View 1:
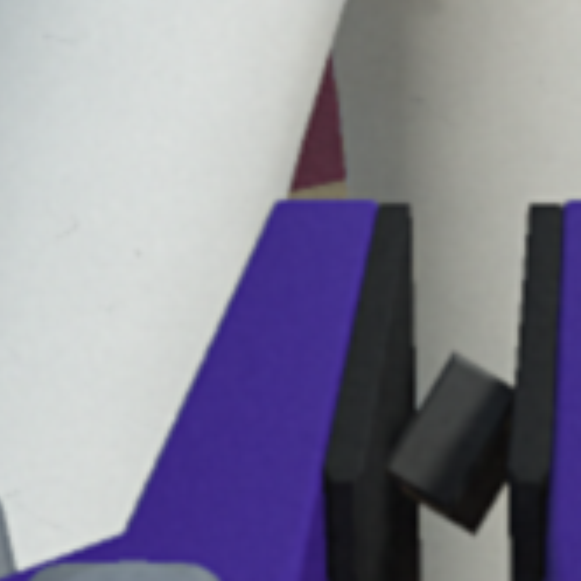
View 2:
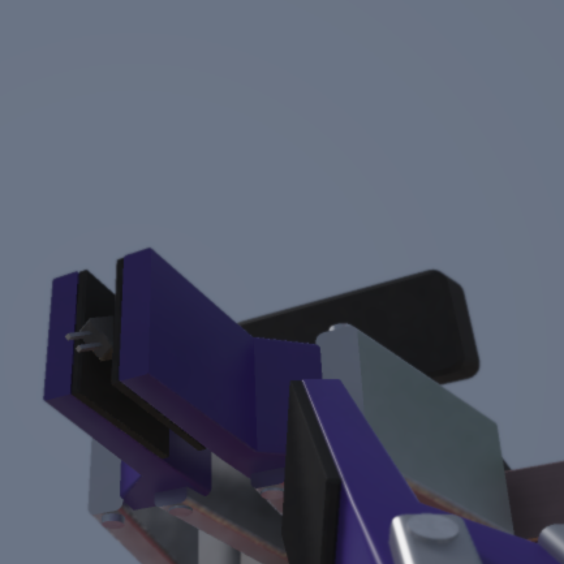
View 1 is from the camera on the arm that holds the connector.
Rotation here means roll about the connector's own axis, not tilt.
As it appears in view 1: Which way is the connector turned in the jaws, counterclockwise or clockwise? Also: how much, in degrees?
31° clockwise
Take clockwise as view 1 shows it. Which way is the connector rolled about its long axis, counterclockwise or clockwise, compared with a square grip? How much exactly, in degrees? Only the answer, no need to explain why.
31° clockwise
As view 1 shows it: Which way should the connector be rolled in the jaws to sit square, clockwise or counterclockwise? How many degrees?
31° counterclockwise
